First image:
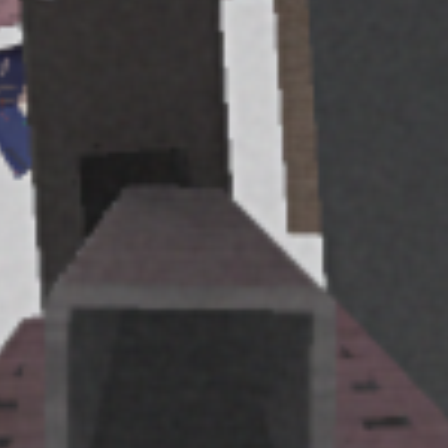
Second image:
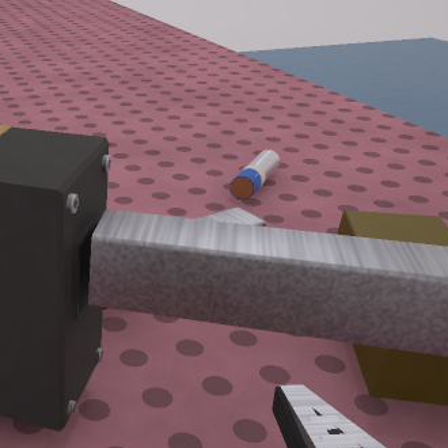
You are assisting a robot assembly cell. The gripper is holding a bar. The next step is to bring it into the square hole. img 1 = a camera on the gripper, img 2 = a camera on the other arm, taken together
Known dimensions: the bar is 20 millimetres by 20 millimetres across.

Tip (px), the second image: (97, 256)
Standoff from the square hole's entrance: 3.6 mm
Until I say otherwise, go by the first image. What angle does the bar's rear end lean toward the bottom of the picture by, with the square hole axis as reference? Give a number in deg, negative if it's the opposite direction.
-0.3
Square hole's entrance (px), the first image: (137, 206)
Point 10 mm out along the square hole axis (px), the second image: (125, 270)
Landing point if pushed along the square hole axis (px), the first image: (171, 237)
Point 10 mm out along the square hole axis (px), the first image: (141, 210)
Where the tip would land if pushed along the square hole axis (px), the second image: (84, 254)
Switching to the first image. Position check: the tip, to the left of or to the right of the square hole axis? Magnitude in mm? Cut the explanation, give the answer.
Right, 6.7 mm
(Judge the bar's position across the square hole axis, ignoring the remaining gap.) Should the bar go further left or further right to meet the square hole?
left
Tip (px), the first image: (173, 239)
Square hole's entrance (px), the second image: (91, 264)
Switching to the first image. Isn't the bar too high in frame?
No
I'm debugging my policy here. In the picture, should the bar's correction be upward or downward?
Upward
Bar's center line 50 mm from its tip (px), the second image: (295, 281)
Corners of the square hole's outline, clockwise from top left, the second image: (104, 214), (101, 278), (78, 315), (79, 247)
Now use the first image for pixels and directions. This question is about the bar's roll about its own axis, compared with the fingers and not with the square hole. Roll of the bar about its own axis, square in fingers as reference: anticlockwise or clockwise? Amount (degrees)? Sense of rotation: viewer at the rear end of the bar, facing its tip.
Clockwise, 4.3 degrees
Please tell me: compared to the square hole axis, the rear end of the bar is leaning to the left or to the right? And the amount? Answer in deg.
Left, 6.2 degrees
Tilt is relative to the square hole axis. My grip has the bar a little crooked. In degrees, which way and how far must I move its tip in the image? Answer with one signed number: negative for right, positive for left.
6.2°
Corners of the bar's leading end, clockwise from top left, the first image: (121, 186), (227, 187), (226, 292), (120, 291)
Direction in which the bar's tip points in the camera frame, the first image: [0.07, -0.04, 1.00]
